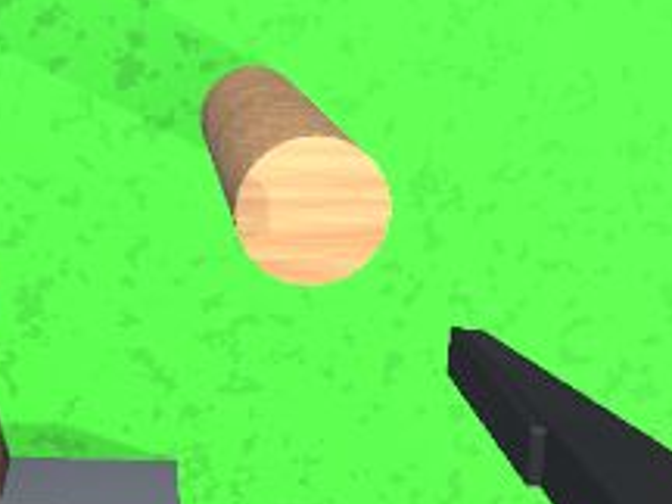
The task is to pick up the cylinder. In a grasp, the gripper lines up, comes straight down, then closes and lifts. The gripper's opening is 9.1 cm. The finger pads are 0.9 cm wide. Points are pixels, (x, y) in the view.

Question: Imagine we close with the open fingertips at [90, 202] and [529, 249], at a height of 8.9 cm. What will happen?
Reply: It's held firmly, and lifts cleanly.
